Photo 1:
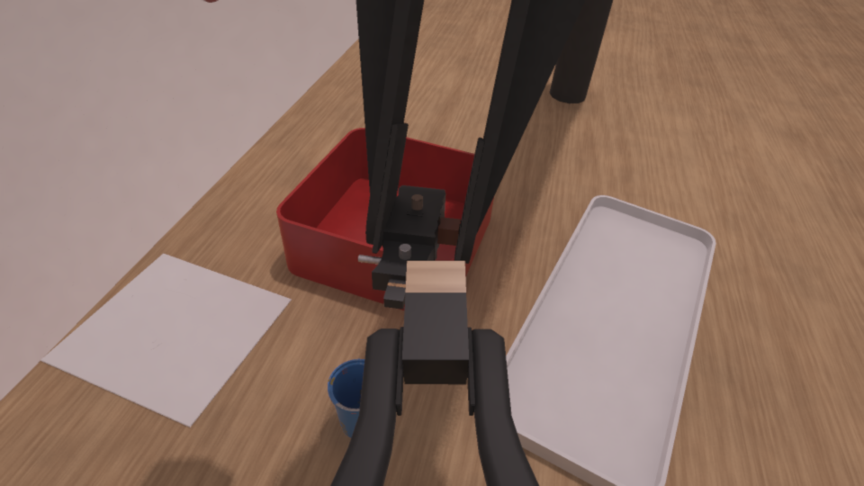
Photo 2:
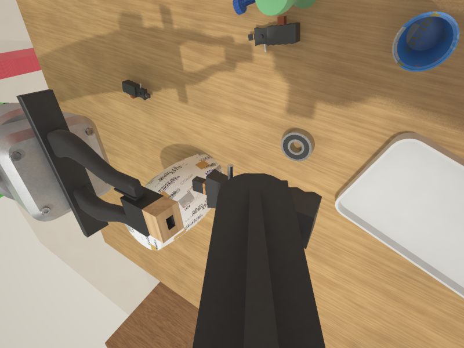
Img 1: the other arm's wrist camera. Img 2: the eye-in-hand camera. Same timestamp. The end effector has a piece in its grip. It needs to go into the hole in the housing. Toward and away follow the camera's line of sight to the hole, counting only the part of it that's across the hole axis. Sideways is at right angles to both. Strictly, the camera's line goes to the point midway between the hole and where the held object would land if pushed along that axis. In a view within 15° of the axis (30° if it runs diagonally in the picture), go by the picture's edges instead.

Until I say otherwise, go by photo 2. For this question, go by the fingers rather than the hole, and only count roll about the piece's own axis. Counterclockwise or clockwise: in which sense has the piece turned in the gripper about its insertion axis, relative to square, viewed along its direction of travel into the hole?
Clockwise
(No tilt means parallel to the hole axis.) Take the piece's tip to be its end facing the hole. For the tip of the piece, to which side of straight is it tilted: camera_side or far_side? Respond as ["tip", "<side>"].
["tip", "camera_side"]
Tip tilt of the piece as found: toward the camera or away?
As found, the tip is tilted 13° toward the camera.
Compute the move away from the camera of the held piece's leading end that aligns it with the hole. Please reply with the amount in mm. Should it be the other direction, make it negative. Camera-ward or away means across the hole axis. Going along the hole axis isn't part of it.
-1
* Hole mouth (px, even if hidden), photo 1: [435, 275]
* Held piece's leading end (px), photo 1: [393, 304]
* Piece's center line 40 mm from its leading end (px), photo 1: [419, 214]
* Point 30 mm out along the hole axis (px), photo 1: [436, 185]
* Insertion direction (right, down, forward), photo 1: [0.00, 0.76, -0.65]
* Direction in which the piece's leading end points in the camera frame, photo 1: [-0.14, 0.62, -0.78]
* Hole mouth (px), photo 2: [170, 222]
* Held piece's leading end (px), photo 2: [194, 183]
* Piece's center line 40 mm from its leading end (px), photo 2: [294, 216]
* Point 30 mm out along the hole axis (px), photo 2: [232, 254]
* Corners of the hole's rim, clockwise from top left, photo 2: [165, 219], [172, 214], [175, 225], [168, 230]
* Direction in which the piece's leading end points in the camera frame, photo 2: [-0.89, -0.27, 0.38]
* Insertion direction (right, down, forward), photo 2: [-0.78, -0.24, 0.58]
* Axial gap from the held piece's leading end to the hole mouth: 1 mm
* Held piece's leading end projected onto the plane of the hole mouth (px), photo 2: [192, 182]
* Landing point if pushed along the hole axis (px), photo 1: [393, 308]
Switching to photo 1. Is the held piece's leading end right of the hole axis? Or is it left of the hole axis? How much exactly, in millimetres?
Left, 10 mm
